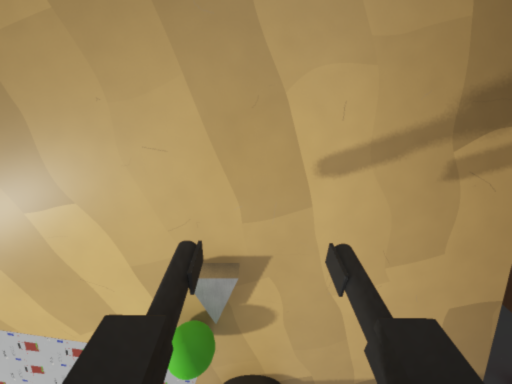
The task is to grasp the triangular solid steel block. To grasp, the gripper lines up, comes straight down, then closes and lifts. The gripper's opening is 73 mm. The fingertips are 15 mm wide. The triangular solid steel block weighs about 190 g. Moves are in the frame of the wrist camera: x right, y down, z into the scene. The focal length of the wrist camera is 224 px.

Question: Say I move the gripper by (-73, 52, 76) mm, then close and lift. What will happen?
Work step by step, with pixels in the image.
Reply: Open fingertips: (143, 285) and (222, 286)
Their height above the table: 6 mm
Way in: a finger hits the triangular solid steel block at (230, 294).
Answer: A finger hits the triangular solid steel block on the way in.

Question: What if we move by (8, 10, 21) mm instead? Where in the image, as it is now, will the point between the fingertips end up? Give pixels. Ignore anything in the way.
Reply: (275, 257)
